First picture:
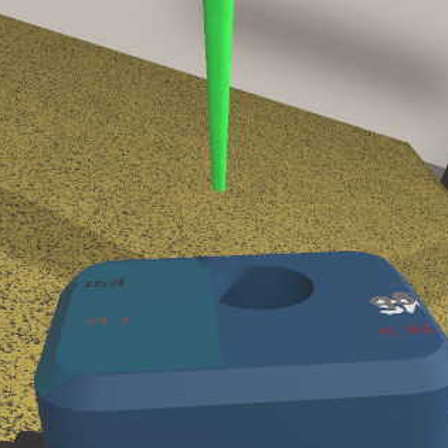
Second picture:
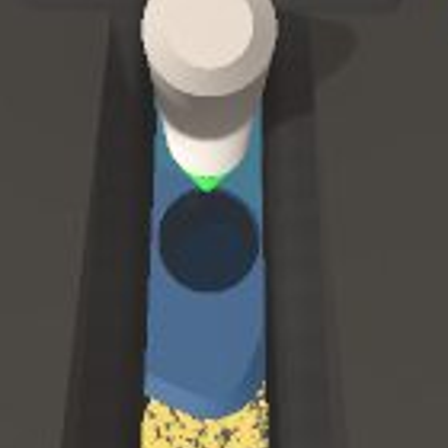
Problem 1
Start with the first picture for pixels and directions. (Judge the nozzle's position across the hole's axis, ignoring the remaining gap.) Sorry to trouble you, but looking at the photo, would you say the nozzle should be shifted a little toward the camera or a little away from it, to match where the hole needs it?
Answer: away

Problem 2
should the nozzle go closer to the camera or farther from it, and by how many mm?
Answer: farther from the camera, 2.0 mm

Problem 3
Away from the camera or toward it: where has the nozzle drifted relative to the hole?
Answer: Toward it

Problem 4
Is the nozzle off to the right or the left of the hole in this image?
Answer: The left

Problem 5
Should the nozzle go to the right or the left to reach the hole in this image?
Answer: The right

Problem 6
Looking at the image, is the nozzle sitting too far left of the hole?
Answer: Yes
